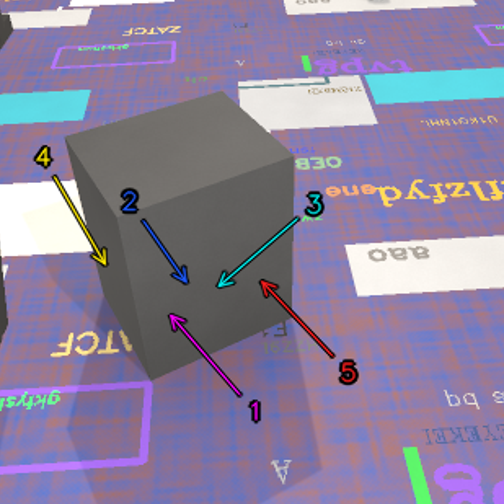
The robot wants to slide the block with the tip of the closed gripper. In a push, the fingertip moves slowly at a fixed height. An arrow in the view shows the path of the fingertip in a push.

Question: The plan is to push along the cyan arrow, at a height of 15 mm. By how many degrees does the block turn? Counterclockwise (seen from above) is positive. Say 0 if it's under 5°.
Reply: -30
